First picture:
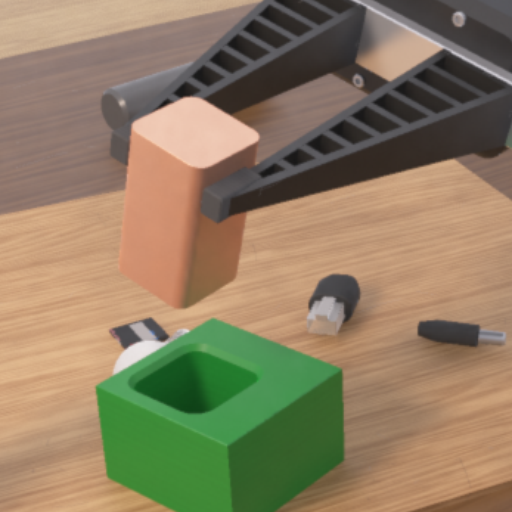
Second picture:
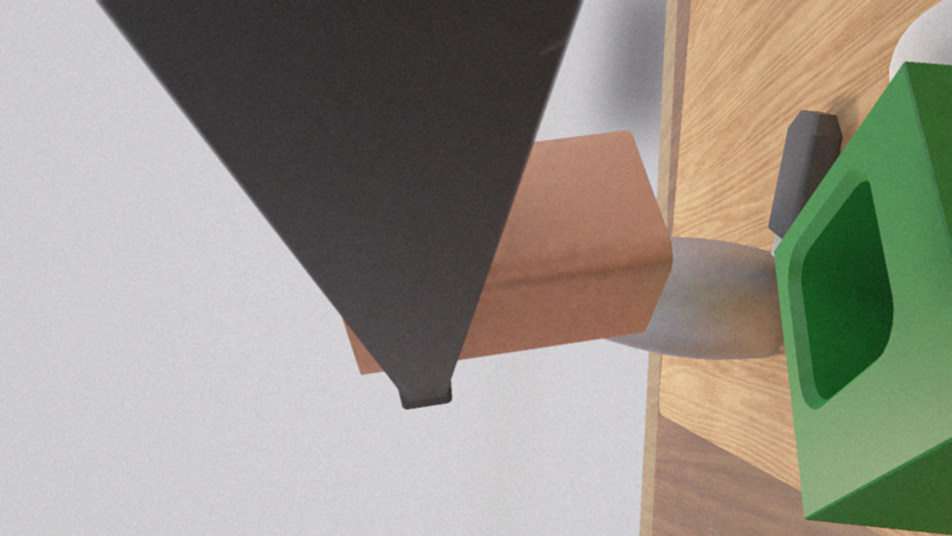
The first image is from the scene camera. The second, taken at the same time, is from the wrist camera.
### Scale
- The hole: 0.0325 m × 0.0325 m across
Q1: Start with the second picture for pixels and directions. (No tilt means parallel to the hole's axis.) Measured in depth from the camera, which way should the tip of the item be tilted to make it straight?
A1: Toward the camera
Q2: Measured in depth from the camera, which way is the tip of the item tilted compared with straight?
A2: Away from the camera
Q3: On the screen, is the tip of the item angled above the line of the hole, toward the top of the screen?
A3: Yes
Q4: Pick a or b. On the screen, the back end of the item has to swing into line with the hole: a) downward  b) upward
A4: b
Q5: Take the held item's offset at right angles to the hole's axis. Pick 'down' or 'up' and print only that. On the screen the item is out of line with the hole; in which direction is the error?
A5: up
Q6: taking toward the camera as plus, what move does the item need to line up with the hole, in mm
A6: +1.5 mm
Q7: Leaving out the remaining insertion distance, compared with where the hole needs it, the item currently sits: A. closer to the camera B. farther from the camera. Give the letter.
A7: B
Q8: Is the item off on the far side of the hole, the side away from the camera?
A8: Yes
